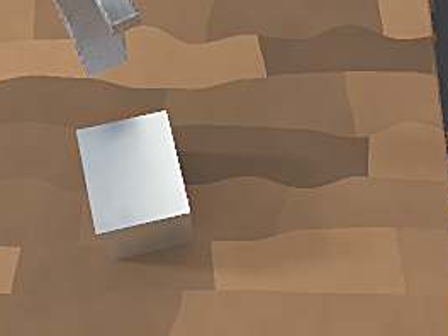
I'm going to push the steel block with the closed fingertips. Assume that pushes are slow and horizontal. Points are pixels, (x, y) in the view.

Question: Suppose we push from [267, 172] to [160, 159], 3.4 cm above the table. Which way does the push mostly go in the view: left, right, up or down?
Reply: left

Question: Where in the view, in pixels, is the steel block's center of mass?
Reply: [138, 188]

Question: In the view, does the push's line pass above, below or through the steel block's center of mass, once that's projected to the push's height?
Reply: Above it

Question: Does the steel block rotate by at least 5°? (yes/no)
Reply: yes
